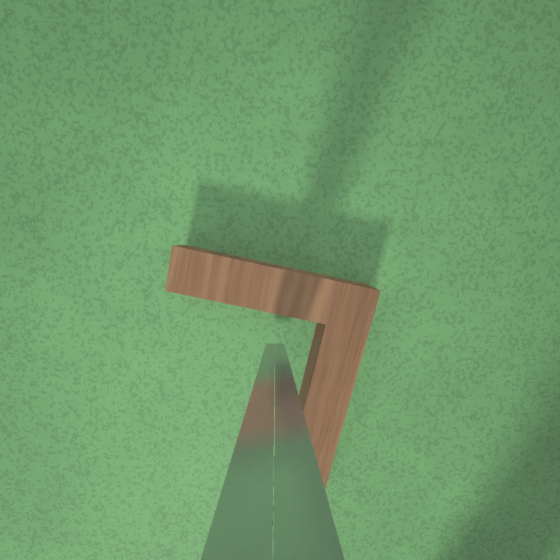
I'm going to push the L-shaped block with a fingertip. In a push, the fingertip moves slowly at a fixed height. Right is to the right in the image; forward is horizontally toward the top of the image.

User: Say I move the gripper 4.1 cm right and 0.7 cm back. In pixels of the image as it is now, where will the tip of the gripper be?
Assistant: [347, 357]

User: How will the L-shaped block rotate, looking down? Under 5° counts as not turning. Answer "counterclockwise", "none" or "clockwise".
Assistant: none
